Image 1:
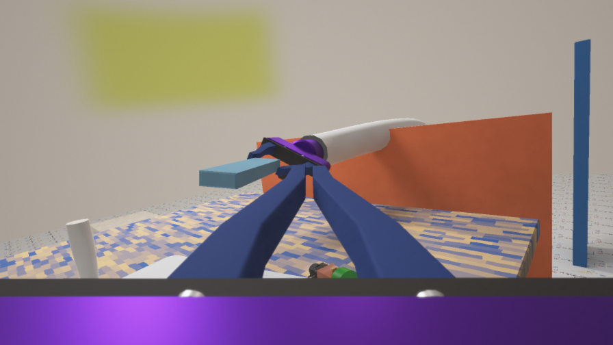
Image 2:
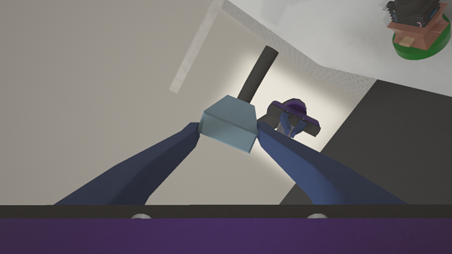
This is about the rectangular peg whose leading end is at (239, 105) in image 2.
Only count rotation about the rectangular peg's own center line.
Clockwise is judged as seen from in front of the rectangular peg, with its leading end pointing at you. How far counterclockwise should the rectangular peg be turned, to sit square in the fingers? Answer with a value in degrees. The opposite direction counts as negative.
-22

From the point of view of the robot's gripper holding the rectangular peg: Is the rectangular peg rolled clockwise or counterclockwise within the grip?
clockwise

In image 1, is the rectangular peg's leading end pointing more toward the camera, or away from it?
toward

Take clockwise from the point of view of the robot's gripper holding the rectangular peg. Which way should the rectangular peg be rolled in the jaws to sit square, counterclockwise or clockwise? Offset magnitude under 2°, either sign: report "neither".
counterclockwise
